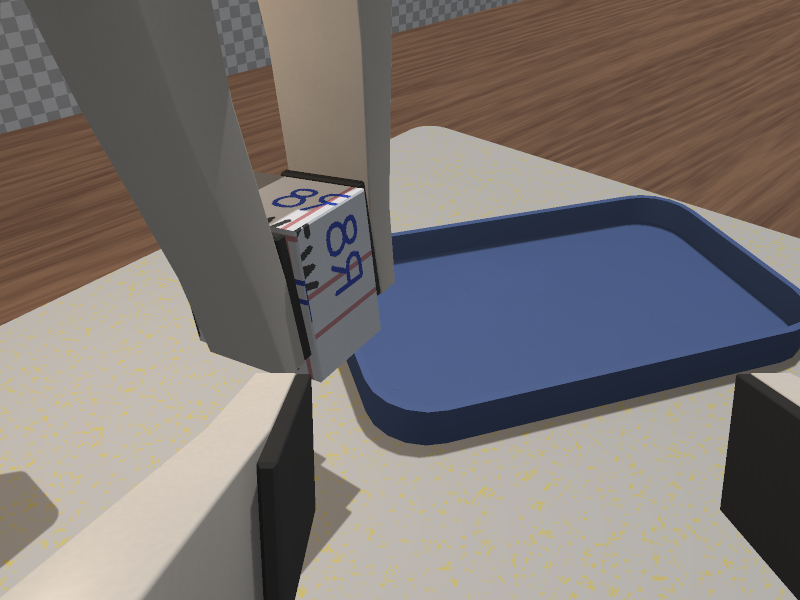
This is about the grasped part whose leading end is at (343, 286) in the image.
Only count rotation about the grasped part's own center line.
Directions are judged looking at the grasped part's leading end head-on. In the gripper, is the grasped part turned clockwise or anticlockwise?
Clockwise
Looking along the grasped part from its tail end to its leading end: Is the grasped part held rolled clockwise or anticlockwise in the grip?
Anticlockwise
